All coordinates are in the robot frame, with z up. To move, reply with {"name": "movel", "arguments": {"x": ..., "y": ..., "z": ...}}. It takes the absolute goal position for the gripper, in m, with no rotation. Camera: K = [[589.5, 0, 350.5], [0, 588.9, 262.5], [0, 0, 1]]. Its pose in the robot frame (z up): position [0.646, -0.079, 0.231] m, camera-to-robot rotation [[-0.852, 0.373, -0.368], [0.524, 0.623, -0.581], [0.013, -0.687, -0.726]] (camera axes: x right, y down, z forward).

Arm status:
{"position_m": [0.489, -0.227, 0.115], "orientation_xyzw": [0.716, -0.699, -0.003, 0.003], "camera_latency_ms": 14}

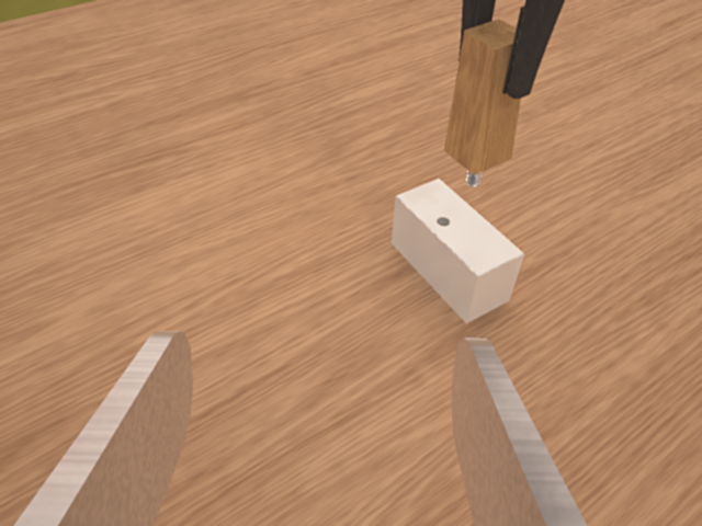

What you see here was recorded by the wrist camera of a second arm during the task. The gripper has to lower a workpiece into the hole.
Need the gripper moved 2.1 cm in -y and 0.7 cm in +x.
{"name": "movel", "arguments": {"x": 0.496, "y": -0.248, "z": 0.115}}
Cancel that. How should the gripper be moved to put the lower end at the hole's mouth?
{"name": "movel", "arguments": {"x": 0.493, "y": -0.237, "z": 0.085}}
